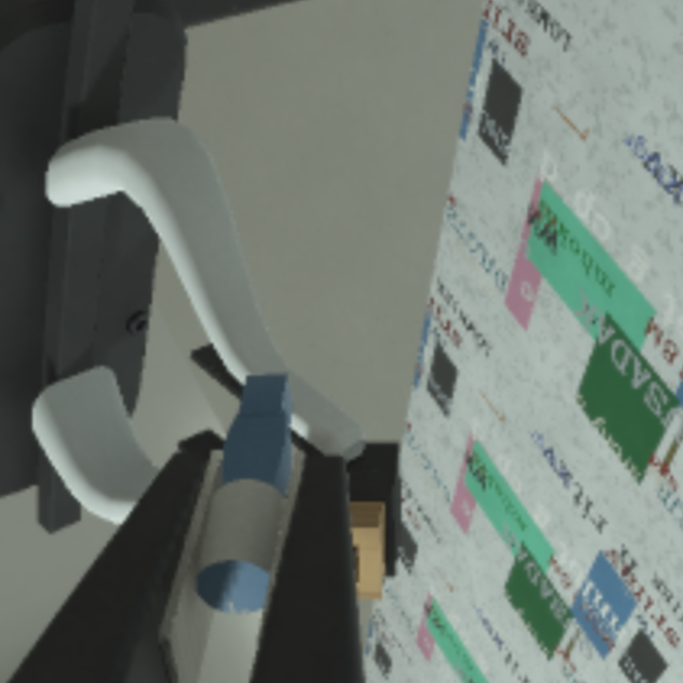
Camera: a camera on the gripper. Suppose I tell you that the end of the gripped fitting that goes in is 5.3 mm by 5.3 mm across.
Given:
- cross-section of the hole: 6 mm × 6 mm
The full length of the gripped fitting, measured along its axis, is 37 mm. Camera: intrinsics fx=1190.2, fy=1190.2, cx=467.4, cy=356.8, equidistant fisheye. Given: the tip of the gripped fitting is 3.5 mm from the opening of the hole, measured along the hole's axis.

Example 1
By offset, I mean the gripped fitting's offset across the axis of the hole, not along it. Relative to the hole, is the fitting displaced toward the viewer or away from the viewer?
Toward the viewer
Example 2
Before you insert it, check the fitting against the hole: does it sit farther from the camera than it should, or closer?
Closer
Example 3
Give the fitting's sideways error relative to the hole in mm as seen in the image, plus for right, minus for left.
-15 mm
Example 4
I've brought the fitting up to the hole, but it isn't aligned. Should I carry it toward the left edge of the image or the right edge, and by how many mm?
The right edge, 15 mm
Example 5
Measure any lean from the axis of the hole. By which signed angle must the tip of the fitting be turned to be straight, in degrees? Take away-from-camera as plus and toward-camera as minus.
+7°
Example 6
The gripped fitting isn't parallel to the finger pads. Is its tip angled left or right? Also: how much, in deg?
3 deg left
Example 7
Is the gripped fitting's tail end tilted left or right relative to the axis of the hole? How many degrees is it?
5 deg right
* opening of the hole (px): (337, 563)
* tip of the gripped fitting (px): (269, 391)
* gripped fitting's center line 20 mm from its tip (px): (252, 486)
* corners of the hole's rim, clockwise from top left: (314, 544), (357, 545), (359, 581), (317, 580)
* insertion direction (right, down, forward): [0.01, -0.39, 0.92]
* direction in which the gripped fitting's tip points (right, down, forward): [-0.04, -0.52, 0.86]
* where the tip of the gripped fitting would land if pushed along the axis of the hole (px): (274, 380)
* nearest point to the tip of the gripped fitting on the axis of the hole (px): (334, 577)
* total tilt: 9 deg
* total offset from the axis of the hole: 29 mm
